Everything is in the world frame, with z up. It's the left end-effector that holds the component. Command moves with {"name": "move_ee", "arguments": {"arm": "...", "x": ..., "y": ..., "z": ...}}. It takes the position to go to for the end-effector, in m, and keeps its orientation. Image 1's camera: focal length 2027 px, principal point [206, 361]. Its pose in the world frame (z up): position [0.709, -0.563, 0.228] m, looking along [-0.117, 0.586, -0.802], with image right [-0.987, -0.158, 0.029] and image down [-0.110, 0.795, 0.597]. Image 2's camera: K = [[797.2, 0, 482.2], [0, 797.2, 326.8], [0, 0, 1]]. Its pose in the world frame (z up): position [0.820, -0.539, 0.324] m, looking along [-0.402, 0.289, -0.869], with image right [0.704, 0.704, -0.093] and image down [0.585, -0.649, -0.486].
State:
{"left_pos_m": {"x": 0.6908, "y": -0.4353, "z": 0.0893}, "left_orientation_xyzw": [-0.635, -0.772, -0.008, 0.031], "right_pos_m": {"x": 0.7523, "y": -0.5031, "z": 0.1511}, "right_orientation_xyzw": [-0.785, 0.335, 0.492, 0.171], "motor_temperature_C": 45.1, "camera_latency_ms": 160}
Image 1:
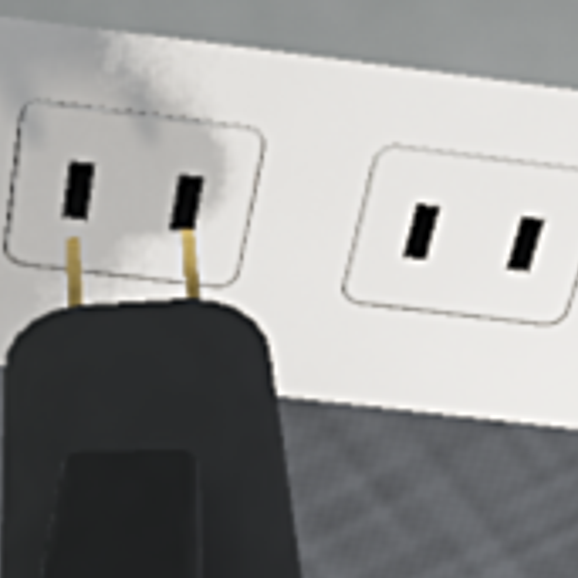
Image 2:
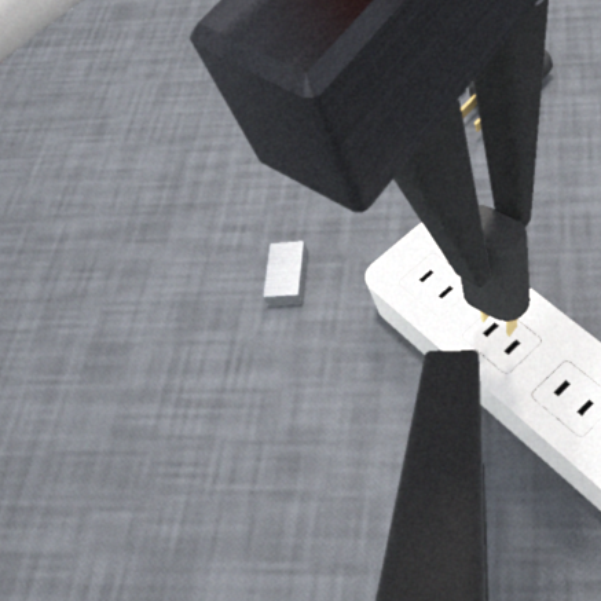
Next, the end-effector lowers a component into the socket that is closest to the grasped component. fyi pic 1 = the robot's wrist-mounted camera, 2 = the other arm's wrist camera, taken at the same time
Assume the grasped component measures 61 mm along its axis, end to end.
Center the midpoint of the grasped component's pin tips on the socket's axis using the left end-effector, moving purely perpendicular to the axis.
{"name": "move_ee", "arguments": {"arm": "left", "x": 0.6907, "y": -0.4353, "z": 0.0893}}

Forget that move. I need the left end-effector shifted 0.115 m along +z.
{"name": "move_ee", "arguments": {"arm": "left", "x": 0.6908, "y": -0.4353, "z": 0.2043}}

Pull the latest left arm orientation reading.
[-0.635, -0.772, -0.008, 0.031]
